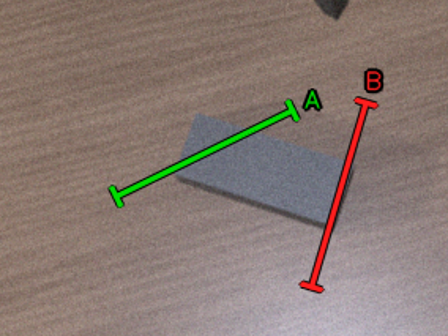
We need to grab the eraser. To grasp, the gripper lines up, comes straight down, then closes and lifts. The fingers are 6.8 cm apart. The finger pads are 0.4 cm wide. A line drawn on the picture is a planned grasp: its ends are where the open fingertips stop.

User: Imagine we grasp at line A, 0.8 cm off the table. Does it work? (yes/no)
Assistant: no
